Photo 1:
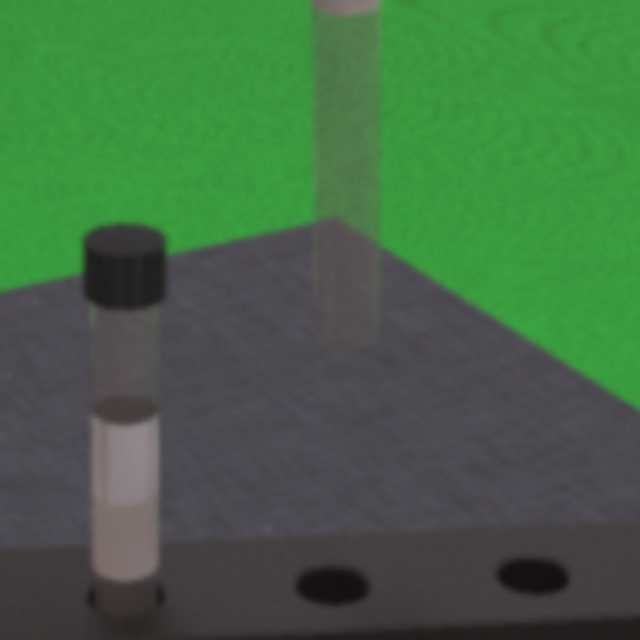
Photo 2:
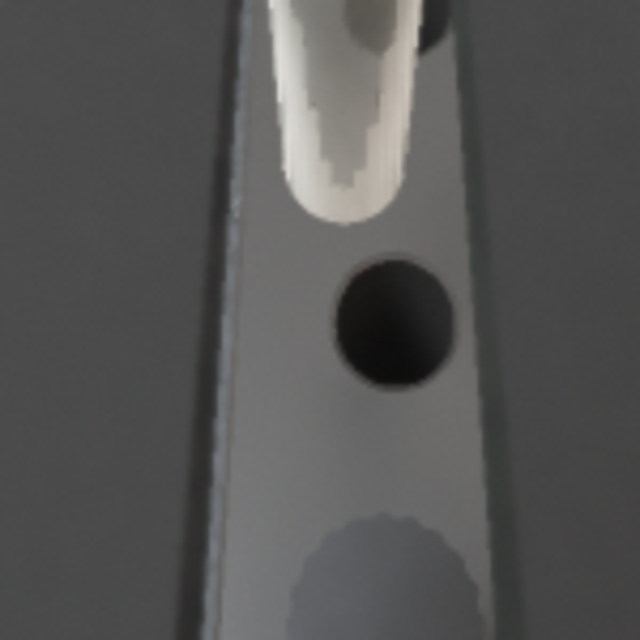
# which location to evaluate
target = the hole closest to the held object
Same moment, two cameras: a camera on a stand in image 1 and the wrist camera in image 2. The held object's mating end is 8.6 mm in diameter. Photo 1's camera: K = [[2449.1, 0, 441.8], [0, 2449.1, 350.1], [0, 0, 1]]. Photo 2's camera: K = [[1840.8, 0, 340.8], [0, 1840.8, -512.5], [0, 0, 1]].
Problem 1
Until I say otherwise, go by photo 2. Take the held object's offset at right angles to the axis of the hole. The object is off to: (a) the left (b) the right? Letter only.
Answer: a

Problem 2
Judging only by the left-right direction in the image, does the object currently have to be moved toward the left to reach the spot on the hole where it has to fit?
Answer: No

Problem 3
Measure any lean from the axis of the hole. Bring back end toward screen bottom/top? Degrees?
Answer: Toward screen top, 3°

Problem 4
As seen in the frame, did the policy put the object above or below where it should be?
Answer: Above

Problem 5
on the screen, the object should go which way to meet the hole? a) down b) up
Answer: a

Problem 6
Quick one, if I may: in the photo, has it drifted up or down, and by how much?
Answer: Up, 1.4 mm

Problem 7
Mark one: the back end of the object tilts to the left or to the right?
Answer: right

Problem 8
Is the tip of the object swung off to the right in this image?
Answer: No.

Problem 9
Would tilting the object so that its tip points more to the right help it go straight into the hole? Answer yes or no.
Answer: yes
